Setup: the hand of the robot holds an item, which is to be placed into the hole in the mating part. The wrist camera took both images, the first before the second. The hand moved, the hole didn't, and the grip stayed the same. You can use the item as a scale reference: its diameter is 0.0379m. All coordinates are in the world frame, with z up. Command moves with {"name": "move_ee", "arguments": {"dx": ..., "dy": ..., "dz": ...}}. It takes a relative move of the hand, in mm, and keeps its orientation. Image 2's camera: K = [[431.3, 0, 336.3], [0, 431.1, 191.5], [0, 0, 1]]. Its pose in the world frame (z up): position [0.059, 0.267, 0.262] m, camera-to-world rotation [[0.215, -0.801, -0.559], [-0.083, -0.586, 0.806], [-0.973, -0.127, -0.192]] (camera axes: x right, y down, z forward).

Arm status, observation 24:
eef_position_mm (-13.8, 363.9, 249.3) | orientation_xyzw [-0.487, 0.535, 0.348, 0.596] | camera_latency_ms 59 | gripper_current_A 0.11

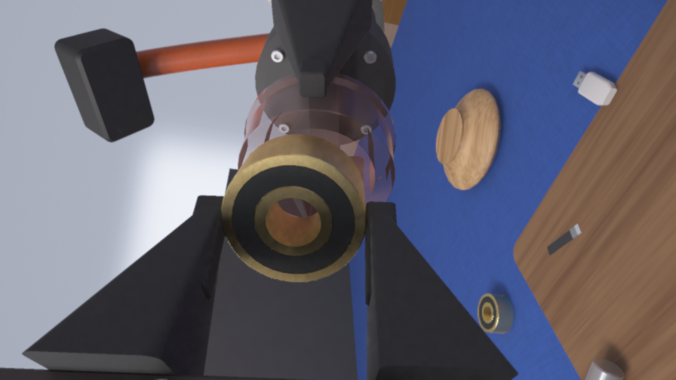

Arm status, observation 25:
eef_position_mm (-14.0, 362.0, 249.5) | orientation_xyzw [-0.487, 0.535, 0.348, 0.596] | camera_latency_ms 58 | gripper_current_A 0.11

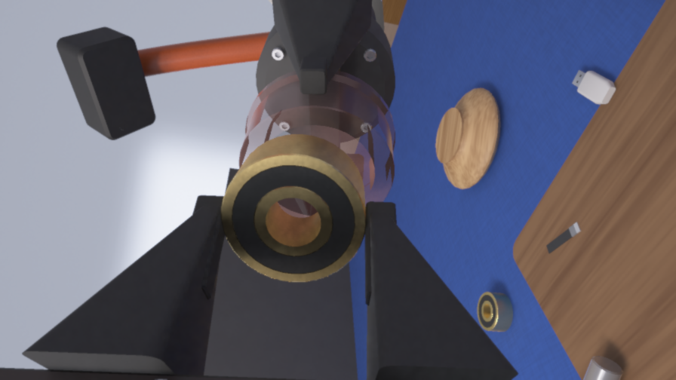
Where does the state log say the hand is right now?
(-14.0, 362.0, 249.5)
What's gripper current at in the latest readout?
0.11 A
